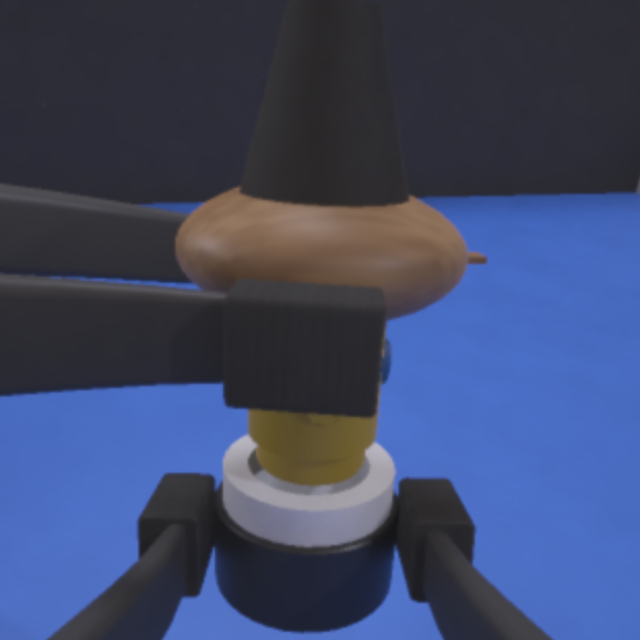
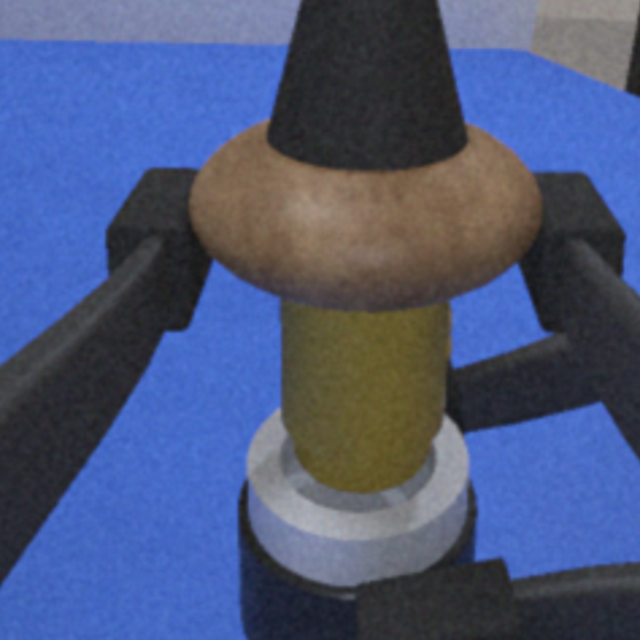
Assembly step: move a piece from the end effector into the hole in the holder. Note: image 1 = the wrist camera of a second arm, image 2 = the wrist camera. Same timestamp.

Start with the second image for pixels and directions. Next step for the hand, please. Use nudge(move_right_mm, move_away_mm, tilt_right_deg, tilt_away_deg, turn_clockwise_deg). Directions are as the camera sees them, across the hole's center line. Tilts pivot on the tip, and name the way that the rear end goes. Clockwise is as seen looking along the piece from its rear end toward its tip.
nudge(-0.5, -0.2, 0, 0, 0)
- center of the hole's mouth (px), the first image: [309, 462]
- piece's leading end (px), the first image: [310, 458]
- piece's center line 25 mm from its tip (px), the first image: [317, 326]
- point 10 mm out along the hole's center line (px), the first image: [311, 412]
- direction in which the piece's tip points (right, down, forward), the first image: [-0.05, 0.93, 0.37]
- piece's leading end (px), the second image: [362, 445]
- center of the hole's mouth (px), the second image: [358, 453]
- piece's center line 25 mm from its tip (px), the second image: [364, 283]
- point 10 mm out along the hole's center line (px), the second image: [359, 390]
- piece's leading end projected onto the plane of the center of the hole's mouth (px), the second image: [362, 452]
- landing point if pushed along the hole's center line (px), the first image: [310, 463]
